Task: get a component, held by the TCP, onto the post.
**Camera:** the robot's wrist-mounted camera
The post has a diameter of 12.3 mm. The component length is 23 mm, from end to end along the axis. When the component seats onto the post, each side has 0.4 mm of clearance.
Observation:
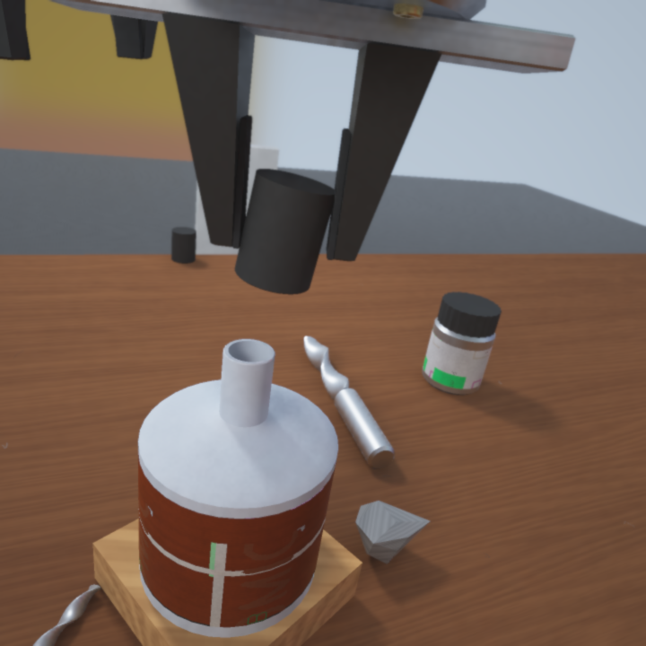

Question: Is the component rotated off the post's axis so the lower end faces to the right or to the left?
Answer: Left
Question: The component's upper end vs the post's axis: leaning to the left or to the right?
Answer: Right
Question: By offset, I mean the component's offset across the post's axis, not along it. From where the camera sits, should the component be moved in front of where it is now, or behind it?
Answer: in front
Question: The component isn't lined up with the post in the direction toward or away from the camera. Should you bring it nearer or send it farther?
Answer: Nearer
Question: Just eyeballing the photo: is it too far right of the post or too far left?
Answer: It's too far right.
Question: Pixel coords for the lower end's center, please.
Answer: (272, 278)
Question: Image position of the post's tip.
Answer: (249, 351)
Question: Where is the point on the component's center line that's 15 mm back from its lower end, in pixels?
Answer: (288, 216)
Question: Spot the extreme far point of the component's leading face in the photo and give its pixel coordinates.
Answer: (273, 265)
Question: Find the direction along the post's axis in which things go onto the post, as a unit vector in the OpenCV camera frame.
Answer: [-0.14, 0.90, 0.42]
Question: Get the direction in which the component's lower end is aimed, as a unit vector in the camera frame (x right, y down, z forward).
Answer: [-0.26, 0.88, 0.39]
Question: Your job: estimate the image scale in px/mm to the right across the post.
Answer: 4.2
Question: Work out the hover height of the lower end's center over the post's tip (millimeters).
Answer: 17.9
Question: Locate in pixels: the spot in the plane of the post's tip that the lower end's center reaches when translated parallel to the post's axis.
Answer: (265, 345)
